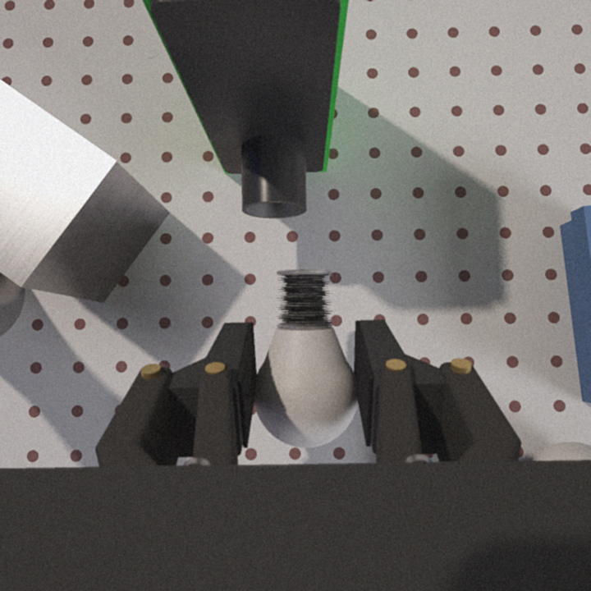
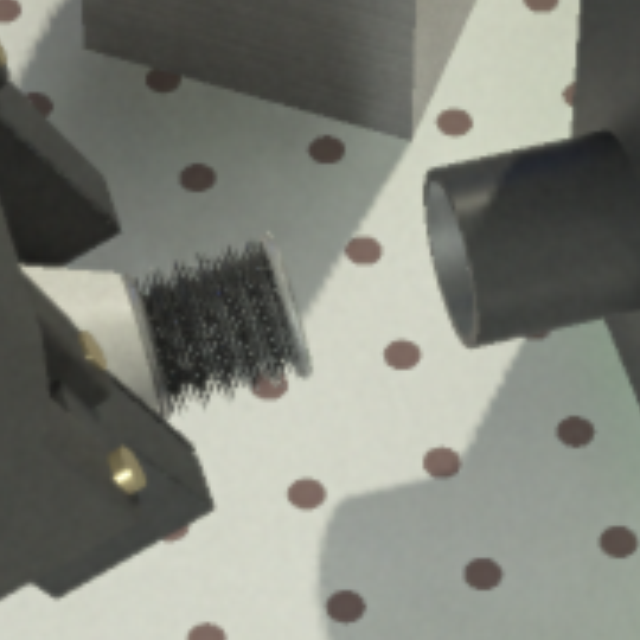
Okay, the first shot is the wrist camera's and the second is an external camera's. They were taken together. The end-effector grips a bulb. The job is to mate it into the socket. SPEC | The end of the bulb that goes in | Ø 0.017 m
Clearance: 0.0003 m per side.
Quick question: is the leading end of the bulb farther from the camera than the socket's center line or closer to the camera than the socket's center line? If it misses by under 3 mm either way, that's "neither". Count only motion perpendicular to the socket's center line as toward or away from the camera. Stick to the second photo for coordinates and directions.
closer

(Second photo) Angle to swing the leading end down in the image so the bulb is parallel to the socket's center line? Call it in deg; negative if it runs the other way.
3.7

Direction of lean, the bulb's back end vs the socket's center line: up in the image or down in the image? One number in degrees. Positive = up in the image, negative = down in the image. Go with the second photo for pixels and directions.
-3.7
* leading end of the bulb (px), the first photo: [304, 270]
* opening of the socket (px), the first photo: [274, 210]
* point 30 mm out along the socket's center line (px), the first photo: [275, 304]
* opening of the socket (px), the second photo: [450, 258]
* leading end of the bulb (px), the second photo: [291, 304]
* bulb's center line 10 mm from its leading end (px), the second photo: [202, 330]
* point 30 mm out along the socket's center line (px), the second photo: [190, 317]
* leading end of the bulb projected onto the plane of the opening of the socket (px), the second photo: [477, 262]
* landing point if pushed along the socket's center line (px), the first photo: [302, 200]
